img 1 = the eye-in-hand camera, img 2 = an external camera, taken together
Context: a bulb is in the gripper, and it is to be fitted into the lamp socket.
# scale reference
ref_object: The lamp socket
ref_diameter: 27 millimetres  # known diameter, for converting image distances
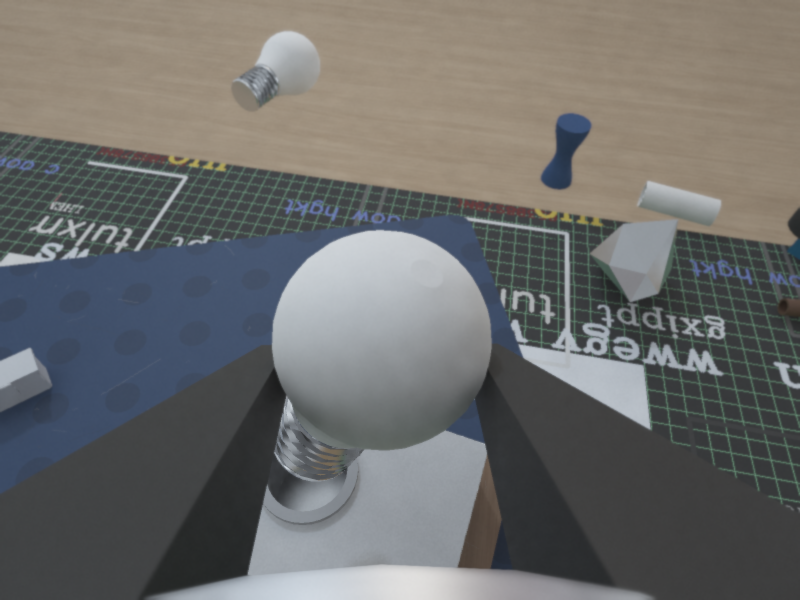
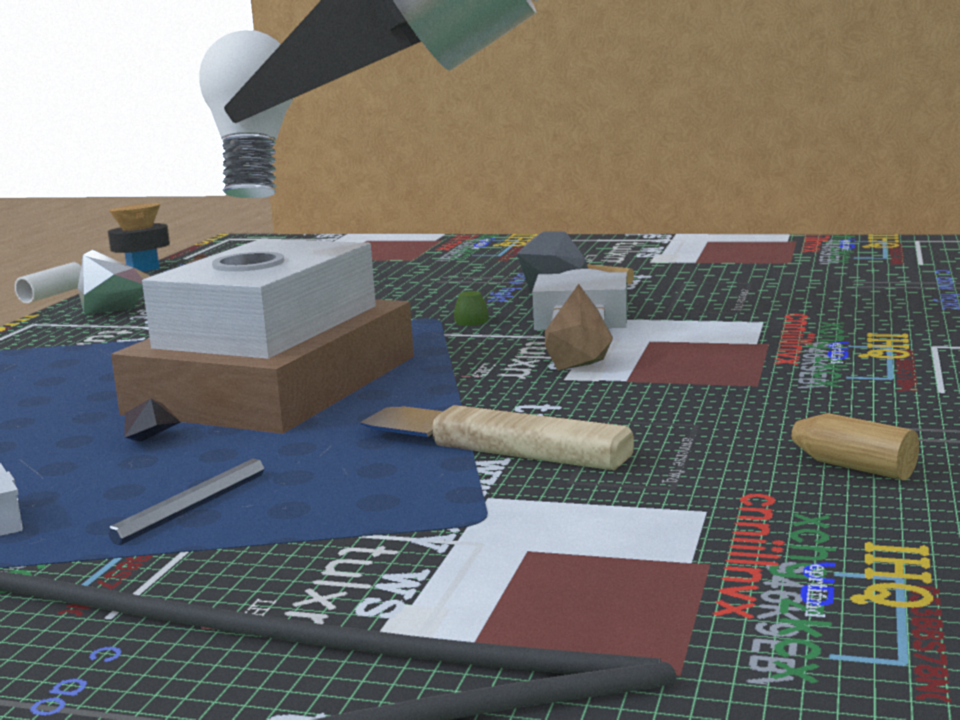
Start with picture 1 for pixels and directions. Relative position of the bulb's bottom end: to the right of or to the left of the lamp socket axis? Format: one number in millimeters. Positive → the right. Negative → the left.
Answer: 5

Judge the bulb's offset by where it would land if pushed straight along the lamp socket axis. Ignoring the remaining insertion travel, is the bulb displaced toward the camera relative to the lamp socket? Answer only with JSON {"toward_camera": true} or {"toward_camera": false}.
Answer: {"toward_camera": true}

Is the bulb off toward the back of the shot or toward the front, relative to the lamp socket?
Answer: Toward the front

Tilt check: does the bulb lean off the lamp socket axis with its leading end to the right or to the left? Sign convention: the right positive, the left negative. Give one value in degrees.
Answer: -20

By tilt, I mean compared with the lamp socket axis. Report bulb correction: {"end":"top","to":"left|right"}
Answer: {"end":"top","to":"left"}

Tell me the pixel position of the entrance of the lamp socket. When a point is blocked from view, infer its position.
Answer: [307, 469]

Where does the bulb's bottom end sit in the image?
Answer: [314, 439]

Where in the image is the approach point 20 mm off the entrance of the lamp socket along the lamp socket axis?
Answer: [299, 446]

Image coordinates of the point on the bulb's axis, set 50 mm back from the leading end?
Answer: [374, 350]

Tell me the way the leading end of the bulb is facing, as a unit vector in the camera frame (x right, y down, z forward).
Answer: [-0.38, 0.58, 0.72]

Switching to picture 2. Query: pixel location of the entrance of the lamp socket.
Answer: [248, 259]

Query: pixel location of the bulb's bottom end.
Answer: [249, 193]

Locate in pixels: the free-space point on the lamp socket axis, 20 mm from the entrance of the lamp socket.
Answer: [243, 217]

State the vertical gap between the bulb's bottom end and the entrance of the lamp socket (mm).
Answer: 31 mm

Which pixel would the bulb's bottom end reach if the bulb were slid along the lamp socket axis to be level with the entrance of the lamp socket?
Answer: [256, 256]

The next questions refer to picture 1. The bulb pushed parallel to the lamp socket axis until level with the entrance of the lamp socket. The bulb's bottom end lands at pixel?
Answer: [323, 477]
